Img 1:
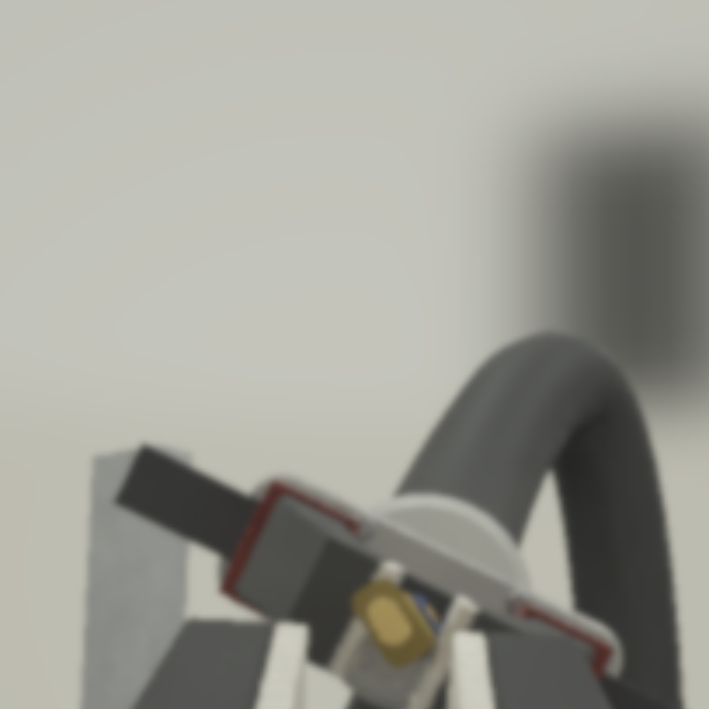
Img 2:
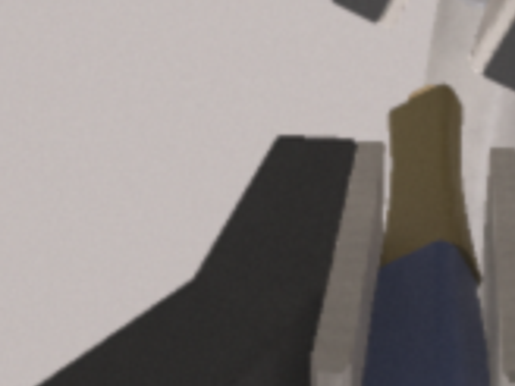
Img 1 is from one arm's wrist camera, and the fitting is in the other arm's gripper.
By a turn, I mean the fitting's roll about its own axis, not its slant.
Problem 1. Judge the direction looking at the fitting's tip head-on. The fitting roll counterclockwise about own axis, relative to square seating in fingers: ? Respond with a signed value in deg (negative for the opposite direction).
-30.6

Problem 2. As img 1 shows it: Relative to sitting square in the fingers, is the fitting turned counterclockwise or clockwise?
clockwise

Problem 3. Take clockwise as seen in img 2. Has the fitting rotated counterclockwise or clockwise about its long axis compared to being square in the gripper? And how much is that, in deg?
counterclockwise, 30.6°
